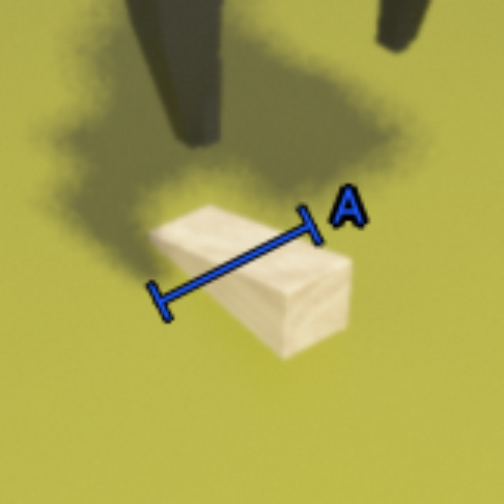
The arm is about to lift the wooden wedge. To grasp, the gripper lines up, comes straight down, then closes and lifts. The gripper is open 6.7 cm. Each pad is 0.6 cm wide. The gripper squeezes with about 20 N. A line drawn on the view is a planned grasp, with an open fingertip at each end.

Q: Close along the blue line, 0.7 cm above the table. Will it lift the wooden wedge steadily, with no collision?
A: Yes.
